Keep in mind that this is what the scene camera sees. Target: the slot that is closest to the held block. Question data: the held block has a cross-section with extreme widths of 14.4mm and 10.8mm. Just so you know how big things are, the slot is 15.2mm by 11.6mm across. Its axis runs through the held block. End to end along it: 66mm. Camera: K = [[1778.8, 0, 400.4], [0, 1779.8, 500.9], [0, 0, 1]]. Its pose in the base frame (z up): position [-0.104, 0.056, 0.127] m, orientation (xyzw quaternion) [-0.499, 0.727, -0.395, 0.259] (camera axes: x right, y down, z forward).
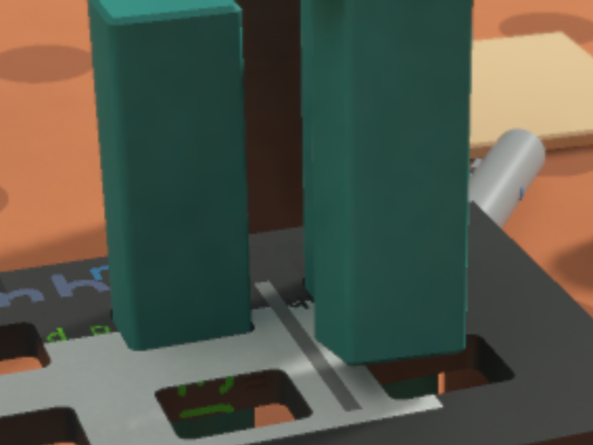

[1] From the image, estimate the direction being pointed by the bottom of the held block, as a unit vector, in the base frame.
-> [-0.18, 0.06, -0.98]
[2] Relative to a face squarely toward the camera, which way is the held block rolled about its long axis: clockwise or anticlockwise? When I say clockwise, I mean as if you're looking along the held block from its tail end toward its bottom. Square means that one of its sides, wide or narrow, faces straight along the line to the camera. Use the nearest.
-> anticlockwise
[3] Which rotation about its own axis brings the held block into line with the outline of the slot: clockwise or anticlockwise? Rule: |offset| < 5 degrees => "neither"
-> neither
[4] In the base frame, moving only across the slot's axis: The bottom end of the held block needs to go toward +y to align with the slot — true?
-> no
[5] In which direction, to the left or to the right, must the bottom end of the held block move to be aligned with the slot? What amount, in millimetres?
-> 5.4 mm right
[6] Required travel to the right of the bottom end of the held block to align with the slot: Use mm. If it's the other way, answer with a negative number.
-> +5.4
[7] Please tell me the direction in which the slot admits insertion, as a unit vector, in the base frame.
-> [0.00, 0.00, -1.00]
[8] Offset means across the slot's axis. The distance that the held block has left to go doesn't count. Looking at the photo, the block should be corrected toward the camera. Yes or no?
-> No
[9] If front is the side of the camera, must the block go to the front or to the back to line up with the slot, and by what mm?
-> To the back, 1.6 mm.
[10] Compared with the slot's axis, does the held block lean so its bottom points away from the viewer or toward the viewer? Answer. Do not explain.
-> toward
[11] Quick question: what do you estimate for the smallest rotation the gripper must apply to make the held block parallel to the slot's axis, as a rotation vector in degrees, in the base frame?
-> [-4, -11, 0]
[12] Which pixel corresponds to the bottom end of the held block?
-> (389, 347)
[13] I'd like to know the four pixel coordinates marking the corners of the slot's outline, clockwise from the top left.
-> (355, 353), (478, 332), (519, 378), (393, 402)
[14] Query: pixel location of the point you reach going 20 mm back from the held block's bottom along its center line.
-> (390, 168)
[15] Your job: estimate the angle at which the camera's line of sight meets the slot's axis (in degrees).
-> 61
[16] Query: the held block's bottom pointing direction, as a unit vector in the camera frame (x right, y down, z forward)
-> [-0.01, 0.92, 0.38]
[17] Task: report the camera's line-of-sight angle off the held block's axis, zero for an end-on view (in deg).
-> 72
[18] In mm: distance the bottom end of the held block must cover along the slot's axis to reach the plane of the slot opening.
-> 3.1 mm
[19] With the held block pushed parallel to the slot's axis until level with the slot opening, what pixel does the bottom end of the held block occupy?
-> (388, 371)
